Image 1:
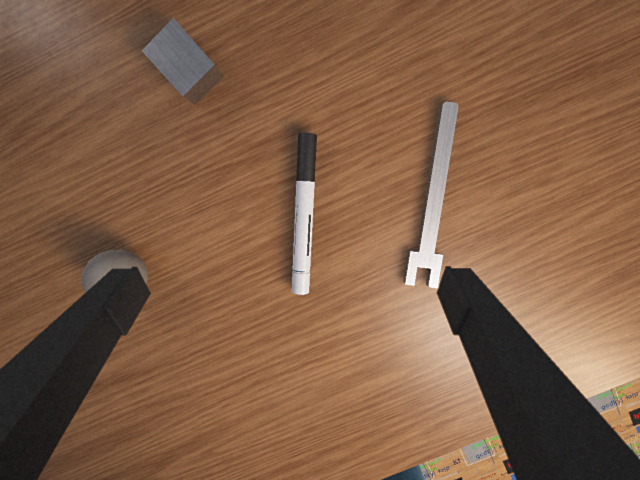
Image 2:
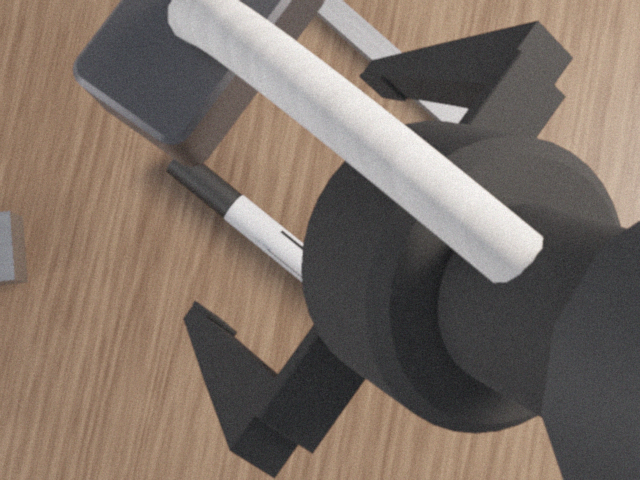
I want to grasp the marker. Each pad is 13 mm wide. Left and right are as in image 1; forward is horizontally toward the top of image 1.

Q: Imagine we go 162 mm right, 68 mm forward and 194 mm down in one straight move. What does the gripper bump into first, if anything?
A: The table
